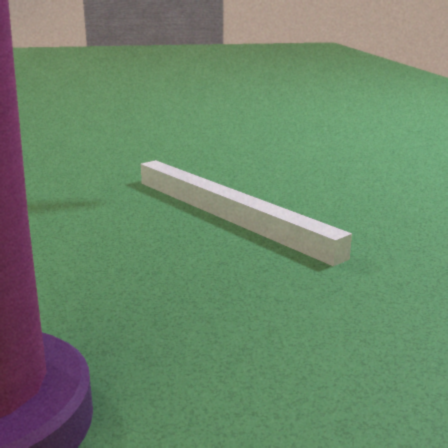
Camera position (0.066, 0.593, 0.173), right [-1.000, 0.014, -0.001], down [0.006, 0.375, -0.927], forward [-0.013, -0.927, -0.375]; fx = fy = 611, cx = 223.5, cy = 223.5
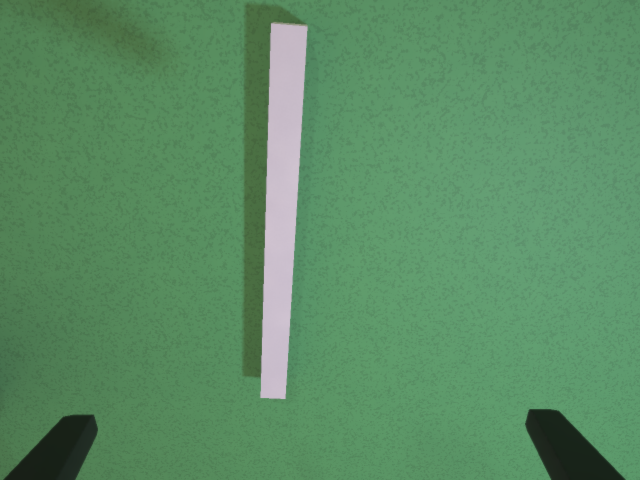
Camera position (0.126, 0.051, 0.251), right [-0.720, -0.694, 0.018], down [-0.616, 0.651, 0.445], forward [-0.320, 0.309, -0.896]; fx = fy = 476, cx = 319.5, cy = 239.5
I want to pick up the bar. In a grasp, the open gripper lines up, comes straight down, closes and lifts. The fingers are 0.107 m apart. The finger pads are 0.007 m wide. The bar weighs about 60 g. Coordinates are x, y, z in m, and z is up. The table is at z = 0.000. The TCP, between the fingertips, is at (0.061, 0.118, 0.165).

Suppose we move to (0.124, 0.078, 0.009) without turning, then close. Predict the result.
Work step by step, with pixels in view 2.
Open fingertips: (160, 51) and (386, 51)
Their height above the table: 0.009 m
Way in: clear.
The fingers overlap it by 0.010 m from their tips.
Width at the pads: 0.016 m
Once gripped, the pads press on it head-on.
Weight: about 60 g
Center of mass: (280, 239), 0.099 m horizontally from the middle of where it's gripped
The pads can hold that.
Answer: It's held firmly, and lifts cleanly.

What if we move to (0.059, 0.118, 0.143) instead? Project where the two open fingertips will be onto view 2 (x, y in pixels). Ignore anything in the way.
(135, 366) and (501, 362)

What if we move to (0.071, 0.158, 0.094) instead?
(90, 324) and (358, 322)

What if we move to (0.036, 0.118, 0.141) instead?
(200, 401) and (543, 397)

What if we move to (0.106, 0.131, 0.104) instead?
(34, 237) and (348, 236)
